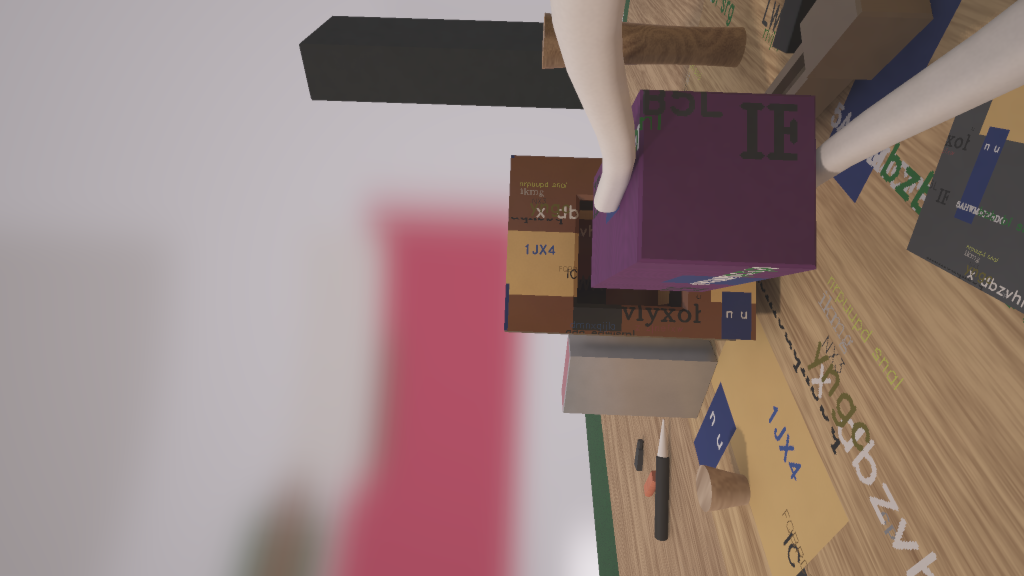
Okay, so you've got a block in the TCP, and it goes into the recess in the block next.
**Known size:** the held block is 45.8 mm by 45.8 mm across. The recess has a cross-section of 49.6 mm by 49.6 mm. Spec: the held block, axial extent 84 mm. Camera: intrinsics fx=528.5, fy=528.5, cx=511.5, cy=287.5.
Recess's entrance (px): (631, 252)
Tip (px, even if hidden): (647, 235)
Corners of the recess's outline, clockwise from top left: (580, 198), (685, 202), (683, 307), (577, 302)
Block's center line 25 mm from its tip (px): (663, 223)
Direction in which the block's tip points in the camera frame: [0.01, 0.08, 1.00]
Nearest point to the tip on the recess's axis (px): (646, 242)
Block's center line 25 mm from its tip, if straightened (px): (663, 223)
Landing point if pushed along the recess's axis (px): (632, 245)
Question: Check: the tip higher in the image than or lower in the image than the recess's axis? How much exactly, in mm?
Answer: 3.1 mm higher
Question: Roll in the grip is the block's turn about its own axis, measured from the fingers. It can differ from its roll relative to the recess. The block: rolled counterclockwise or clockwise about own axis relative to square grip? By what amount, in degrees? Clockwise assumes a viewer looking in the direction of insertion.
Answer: 2.2° clockwise
